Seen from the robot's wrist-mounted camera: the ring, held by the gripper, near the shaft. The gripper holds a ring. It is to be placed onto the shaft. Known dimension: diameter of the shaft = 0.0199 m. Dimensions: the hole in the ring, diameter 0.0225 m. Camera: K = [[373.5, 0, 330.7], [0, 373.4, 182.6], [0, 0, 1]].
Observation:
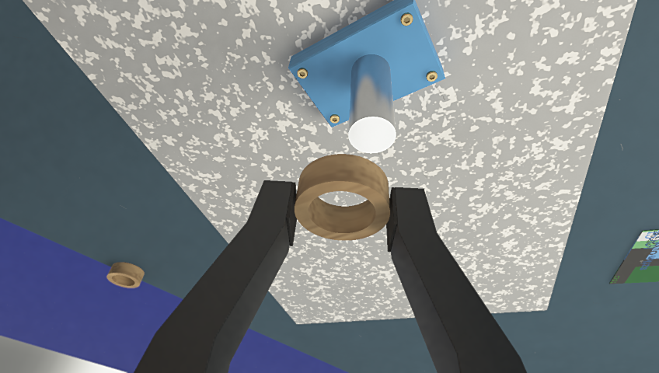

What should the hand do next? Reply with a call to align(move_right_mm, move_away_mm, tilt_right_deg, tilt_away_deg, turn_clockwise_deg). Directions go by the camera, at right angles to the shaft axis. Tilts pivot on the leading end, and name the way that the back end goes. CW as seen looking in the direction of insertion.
align(10.7, 4.0, 0, 0, 0)
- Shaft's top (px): (372,135)
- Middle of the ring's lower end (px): (343,186)
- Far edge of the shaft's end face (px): (371,153)
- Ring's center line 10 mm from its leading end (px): (342,208)
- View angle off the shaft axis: 40.0 deg
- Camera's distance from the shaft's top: 15.9 cm
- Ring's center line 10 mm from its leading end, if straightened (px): (342,208)
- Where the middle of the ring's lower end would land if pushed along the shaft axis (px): (346,128)
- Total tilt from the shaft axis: 0.0 deg
